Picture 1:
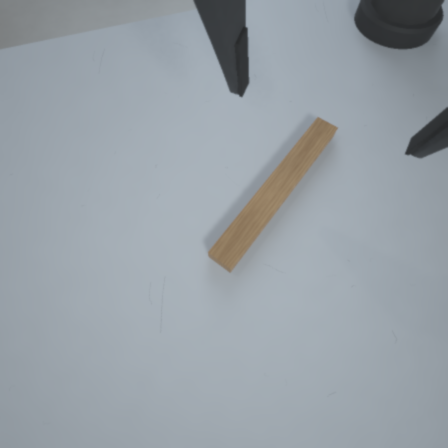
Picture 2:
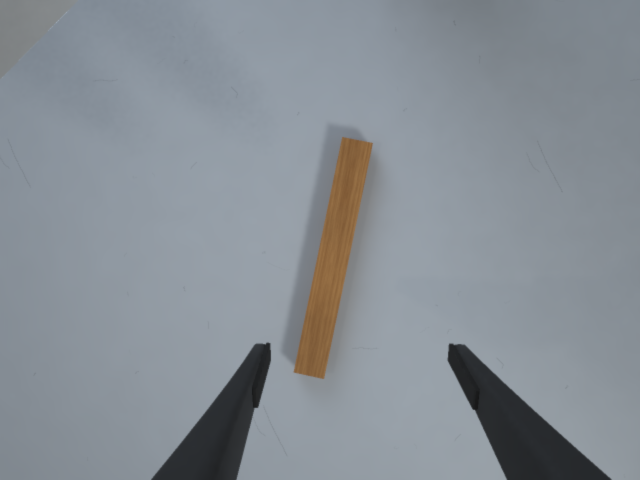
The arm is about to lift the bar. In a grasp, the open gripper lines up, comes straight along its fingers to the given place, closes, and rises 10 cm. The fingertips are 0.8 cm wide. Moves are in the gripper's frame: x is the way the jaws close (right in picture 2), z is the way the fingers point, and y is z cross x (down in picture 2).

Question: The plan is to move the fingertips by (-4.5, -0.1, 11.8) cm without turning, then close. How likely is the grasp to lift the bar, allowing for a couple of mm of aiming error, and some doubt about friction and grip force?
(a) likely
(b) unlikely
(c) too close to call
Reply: b

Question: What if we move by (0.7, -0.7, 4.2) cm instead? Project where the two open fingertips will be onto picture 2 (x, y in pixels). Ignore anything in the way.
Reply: (296, 293) and (438, 292)

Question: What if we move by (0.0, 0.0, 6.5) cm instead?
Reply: (288, 288) and (414, 288)

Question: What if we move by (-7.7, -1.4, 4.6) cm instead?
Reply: (132, 278) and (269, 278)

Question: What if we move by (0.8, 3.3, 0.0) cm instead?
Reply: (294, 420) and (463, 421)

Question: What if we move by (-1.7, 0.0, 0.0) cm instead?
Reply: (227, 350) and (403, 351)

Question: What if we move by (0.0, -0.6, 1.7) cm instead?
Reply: (276, 318) and (437, 318)

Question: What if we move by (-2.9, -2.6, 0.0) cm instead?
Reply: (192, 291) and (374, 290)
